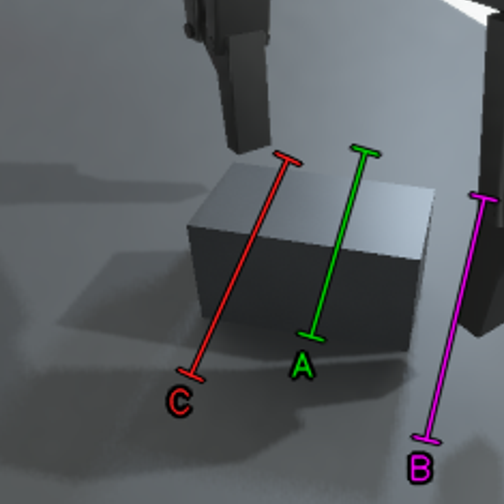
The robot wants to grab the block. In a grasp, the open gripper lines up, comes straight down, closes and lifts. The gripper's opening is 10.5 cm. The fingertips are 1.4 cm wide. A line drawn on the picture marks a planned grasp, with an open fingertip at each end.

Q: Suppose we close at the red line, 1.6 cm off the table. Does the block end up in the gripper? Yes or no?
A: Yes
